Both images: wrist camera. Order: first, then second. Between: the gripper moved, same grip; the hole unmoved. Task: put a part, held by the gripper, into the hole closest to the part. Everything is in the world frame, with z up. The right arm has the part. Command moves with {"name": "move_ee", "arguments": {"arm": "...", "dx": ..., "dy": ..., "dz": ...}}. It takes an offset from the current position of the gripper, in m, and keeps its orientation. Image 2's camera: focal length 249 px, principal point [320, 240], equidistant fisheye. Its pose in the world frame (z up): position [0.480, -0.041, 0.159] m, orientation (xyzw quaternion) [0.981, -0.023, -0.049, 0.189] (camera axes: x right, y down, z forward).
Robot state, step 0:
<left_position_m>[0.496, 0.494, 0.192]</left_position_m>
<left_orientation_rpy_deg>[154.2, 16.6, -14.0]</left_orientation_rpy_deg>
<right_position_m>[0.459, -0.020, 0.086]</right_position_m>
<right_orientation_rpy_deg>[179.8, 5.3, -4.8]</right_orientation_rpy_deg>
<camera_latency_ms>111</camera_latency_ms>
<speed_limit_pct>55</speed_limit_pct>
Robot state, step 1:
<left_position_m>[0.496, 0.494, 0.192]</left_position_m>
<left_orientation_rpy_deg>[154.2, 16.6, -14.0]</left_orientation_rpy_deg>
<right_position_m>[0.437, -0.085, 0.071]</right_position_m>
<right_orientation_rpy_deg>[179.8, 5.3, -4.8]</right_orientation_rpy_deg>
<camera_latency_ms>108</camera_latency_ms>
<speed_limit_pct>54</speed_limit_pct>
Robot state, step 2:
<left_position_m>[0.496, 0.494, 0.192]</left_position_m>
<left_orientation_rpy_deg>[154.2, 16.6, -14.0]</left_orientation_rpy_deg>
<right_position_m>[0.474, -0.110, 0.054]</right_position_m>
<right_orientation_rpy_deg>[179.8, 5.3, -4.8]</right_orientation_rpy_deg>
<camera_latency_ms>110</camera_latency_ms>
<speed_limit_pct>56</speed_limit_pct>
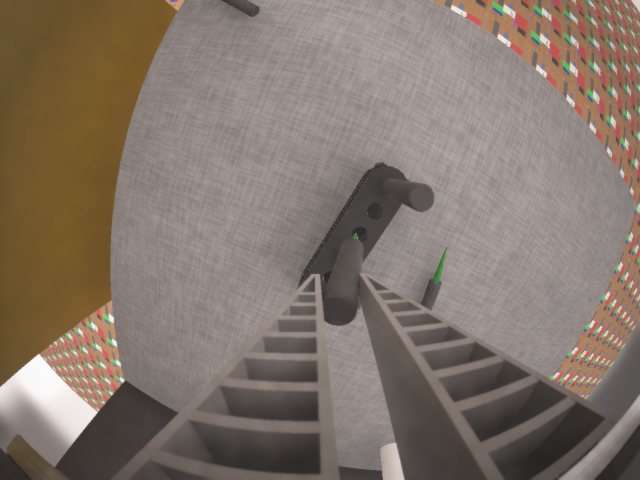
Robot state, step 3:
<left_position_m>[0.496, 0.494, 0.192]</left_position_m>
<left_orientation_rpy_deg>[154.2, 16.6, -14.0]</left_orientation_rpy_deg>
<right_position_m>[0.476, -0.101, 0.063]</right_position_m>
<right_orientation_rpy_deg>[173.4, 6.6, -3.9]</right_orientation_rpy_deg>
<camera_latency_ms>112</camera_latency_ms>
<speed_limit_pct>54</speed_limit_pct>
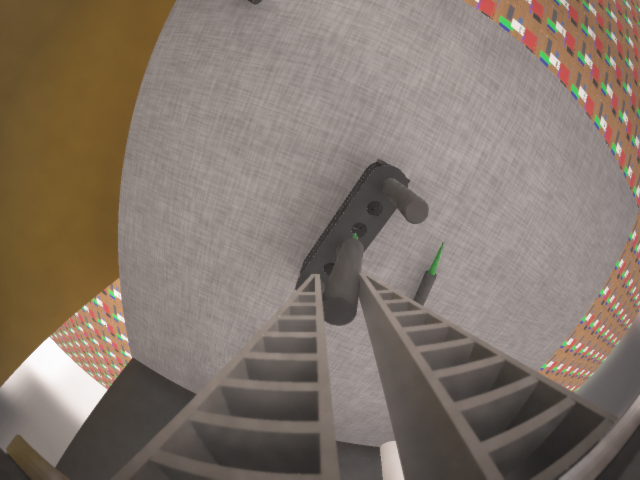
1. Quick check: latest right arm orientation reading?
[173.4, 6.6, -3.9]
